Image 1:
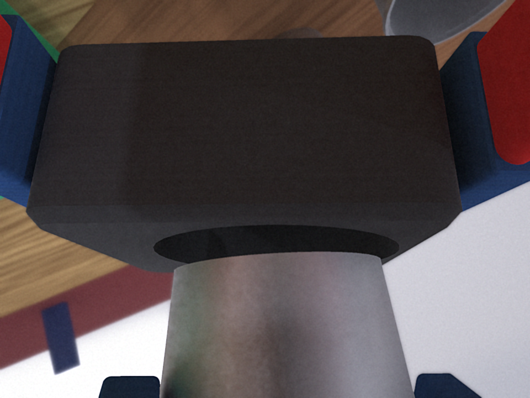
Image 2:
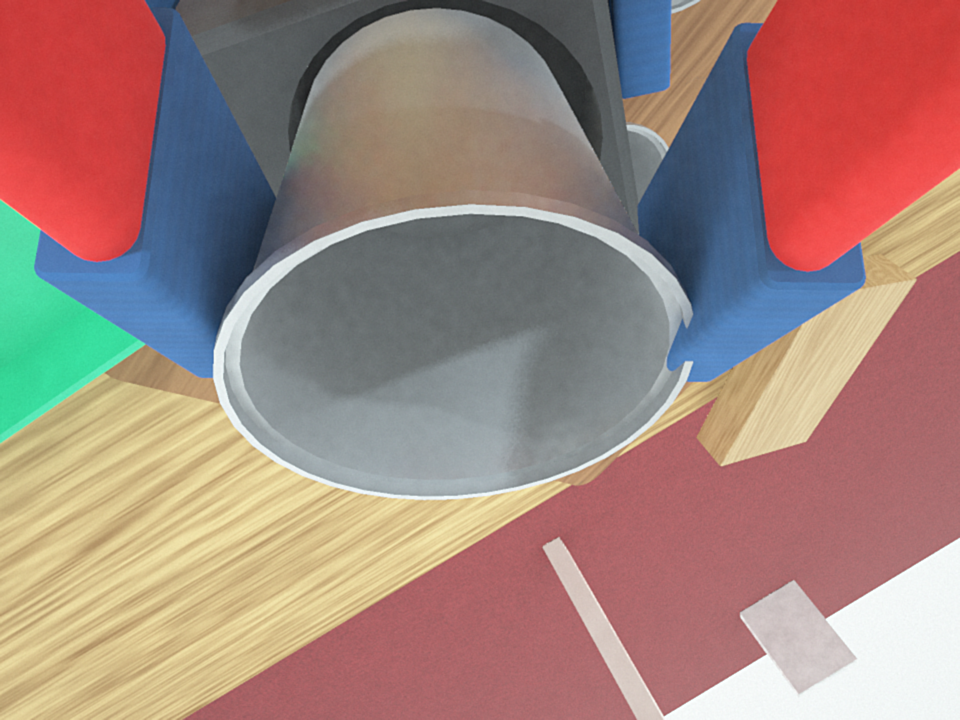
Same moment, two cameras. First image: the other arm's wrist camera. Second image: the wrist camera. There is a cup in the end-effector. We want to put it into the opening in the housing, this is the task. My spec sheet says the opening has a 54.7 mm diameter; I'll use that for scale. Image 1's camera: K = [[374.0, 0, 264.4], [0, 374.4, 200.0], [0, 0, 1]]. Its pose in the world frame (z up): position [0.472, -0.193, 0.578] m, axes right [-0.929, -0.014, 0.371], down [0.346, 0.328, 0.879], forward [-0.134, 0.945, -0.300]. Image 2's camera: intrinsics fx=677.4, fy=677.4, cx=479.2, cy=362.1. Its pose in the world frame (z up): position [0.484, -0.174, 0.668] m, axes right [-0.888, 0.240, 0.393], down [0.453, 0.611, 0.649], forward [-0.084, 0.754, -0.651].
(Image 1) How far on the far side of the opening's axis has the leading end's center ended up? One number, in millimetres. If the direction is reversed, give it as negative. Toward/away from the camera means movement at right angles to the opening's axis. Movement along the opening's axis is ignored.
-6.4
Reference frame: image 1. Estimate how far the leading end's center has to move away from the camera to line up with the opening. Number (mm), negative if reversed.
+6.4
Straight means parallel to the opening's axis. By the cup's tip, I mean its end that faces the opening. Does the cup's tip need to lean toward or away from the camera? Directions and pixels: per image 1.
It needs to lean away from the camera.
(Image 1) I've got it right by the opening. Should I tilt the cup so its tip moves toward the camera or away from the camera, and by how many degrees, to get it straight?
Tip away from the camera, 2°
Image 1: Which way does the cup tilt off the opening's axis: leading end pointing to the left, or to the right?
Left
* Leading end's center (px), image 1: (276, 268)
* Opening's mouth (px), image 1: (275, 254)
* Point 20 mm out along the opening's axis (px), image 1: (276, 346)
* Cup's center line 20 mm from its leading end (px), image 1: (283, 370)
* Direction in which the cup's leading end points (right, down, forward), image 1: [-0.05, -0.96, 0.29]
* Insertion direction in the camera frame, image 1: [0.00, -0.95, 0.31]
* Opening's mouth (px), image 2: (447, 158)
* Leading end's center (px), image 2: (436, 140)
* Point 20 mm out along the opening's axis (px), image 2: (448, 232)
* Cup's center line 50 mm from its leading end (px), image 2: (460, 382)
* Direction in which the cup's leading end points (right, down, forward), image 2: [-0.10, -0.79, 0.61]
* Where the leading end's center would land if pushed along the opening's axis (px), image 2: (436, 126)
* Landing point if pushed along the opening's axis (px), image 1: (276, 249)
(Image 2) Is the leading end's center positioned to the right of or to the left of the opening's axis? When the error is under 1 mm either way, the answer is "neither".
Left
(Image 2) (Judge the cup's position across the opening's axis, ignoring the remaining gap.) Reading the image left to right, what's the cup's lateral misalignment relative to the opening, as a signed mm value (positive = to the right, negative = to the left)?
-1.8 mm
